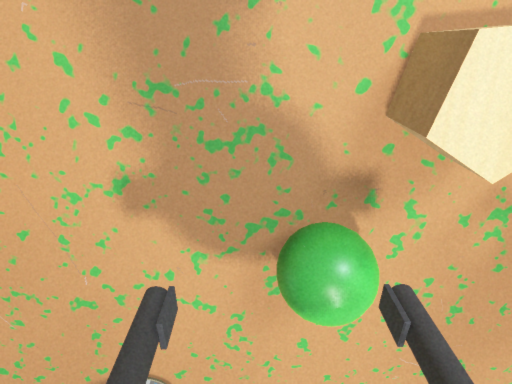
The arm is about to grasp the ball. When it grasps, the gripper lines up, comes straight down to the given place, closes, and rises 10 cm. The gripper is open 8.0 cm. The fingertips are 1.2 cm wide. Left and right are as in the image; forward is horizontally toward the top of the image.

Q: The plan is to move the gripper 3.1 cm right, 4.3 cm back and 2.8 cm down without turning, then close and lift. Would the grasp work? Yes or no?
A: No

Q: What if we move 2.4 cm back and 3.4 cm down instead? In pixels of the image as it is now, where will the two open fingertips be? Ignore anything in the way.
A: [196, 282] and [348, 281]

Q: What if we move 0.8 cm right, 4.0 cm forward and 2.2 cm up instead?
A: [172, 246] and [466, 243]

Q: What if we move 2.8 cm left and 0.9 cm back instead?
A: [108, 315] and [306, 313]

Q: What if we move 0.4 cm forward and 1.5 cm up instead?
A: [165, 320] and [399, 318]
